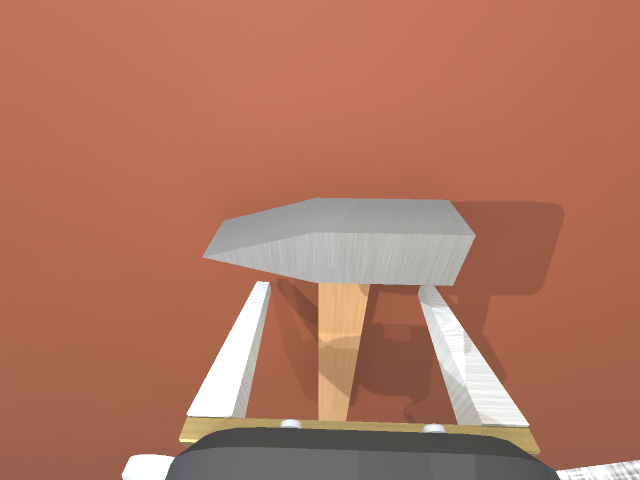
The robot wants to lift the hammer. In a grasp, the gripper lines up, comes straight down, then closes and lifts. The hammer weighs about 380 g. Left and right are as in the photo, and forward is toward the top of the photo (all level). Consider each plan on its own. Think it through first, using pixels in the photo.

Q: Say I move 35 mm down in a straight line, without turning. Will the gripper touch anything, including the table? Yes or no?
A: Path of the gripper's tip: (344, 287) to (341, 241)
Height above the table: 11 mm to -24 mm
After 12 mm, a finger hits the table at (273, 264).
Answer: Yes

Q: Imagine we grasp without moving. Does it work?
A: Open fingertips: (270, 285) and (419, 289)
Their height above the table: 11 mm
Way in: clear.
The fingers overlap it by 7 mm from their tips.
Width at the pads: 21 mm
Once gripped, the pads press on it head-on.
Weight: about 380 g
Center of mass: (351, 258), 19 mm horizontally from the middle of where it's gripped
The pads can hold that.
Answer: Yes.

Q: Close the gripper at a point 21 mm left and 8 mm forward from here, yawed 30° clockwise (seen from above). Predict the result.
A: Open fingertips: (223, 243) and (361, 301)
Their height above the table: 11 mm
Way in: a finger hits the hammer at (213, 258).
Answer: A finger hits the hammer on the way in.

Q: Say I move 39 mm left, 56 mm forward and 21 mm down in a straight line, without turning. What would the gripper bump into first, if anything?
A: Path of the gripper's tip: (344, 287) to (252, 152)
Height above the table: 11 mm to -10 mm
After 16 mm, a finger hits the hammer at (415, 284).
Answer: The hammer

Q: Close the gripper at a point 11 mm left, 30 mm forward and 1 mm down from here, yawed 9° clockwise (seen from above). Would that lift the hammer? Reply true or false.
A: Open fingertips: (233, 219) and (403, 245)
Their height above the table: 10 mm
Way in: a finger hits the hammer at (415, 263).
Answer: false
